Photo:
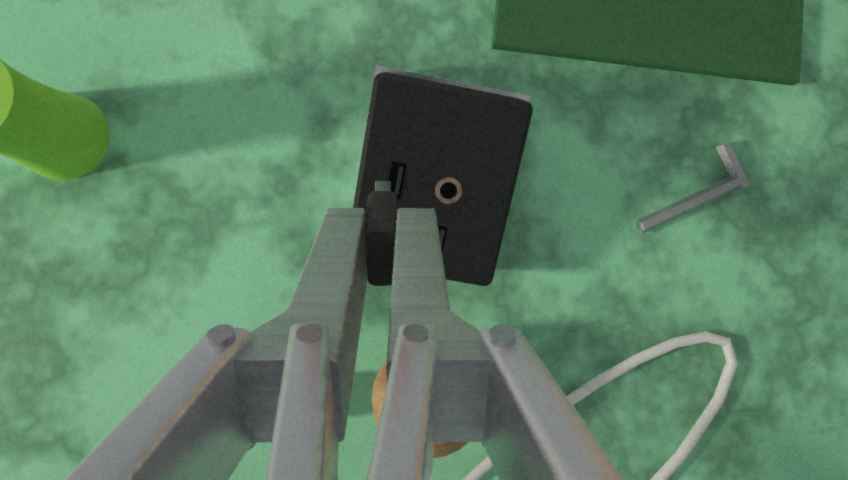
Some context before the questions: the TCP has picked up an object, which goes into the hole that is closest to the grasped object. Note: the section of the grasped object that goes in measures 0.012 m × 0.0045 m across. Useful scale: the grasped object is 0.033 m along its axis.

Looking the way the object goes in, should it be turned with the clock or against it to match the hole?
With it

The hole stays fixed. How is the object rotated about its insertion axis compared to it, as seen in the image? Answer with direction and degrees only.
counterclockwise 11 degrees

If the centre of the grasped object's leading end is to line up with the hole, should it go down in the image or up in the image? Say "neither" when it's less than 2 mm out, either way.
neither

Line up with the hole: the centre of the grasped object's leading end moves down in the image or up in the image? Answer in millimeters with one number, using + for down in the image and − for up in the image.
-0.9

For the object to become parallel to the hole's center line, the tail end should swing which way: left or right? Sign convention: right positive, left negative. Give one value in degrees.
-2

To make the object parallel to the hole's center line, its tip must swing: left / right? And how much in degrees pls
Right, 2 deg

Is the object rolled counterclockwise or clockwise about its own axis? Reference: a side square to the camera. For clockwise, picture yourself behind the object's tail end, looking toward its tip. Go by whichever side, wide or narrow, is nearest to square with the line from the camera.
Counterclockwise

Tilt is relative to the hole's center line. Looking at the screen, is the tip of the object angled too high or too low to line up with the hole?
Too high

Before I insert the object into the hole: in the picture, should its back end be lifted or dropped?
Lifted

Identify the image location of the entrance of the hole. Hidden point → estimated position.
(396, 180)

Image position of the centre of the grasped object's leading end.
(383, 198)

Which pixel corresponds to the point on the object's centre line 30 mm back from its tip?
(381, 252)

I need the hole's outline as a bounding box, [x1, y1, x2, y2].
[385, 161, 406, 200]

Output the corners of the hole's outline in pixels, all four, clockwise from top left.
(391, 161), (406, 163), (400, 200), (385, 197)

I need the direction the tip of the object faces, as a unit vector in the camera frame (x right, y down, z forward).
[-0.05, -0.50, 0.87]

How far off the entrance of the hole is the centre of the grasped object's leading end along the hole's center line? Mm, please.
Hard to tell when looking along the axis: about 16 to 37 mm. A look from the side would settle it.

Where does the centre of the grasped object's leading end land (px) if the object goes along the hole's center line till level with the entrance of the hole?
(388, 183)
